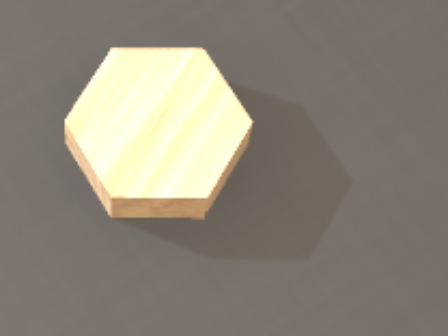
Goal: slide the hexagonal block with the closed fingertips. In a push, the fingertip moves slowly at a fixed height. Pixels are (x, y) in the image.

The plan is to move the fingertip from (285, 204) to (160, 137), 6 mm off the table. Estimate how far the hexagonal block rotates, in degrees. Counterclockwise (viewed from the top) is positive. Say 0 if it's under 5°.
0
